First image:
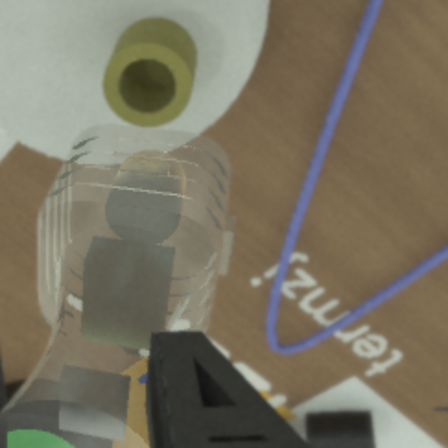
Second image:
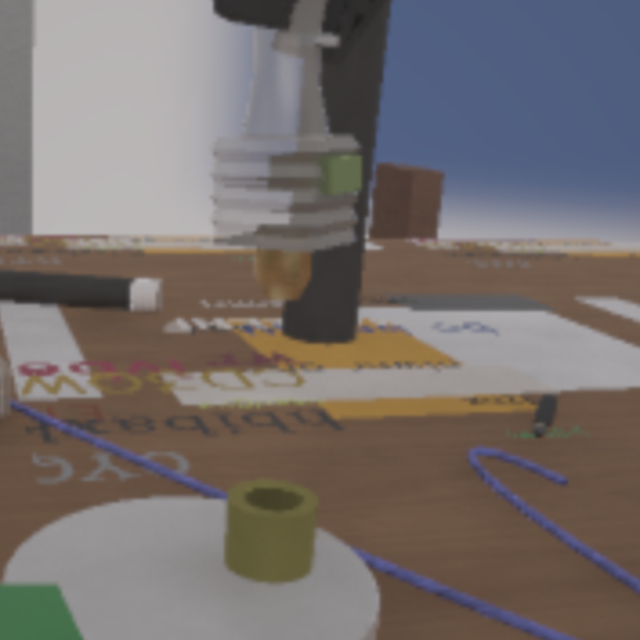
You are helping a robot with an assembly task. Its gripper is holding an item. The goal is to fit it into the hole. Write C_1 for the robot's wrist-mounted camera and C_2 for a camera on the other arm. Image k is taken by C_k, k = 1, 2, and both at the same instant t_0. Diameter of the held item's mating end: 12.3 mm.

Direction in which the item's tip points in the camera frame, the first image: [0.24, -0.59, 0.77]
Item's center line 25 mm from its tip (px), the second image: [284, 183]
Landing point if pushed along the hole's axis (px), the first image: [178, 66]
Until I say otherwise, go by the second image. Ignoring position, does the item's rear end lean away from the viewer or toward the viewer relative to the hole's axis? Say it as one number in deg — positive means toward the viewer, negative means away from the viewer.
-1
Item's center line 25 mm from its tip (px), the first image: [133, 245]
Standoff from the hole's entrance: 45.0 mm
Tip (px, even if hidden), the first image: [154, 169]
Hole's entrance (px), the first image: [146, 86]
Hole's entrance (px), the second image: [272, 497]
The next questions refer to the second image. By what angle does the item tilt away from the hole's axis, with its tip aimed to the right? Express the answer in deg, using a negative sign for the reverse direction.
3
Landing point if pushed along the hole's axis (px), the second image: [269, 482]
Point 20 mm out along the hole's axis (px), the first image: [134, 127]
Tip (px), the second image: [282, 296]
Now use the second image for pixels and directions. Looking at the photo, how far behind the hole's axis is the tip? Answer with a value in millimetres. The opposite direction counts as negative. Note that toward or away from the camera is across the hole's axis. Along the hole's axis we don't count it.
8.6
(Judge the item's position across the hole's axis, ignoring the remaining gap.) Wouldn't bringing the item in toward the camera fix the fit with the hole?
Yes
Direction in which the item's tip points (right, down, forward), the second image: [0.01, 0.97, 0.24]
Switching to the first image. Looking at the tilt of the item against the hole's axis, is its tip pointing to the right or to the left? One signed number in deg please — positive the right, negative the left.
2
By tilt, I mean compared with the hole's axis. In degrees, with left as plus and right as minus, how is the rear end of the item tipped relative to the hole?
+2°
